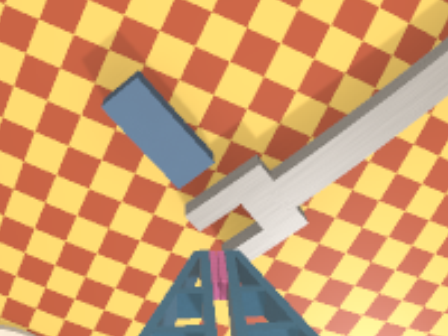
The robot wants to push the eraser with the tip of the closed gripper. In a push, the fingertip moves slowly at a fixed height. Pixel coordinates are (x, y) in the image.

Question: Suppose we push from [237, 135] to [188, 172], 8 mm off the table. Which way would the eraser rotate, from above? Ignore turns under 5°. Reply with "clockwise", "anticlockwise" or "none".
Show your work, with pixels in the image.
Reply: In the image, it goes mostly left.
The center of mass is at [159, 130].
The push's line passes below the center of mass.
Pushing left, below the center of mass, turns it clockwise.
Answer: clockwise
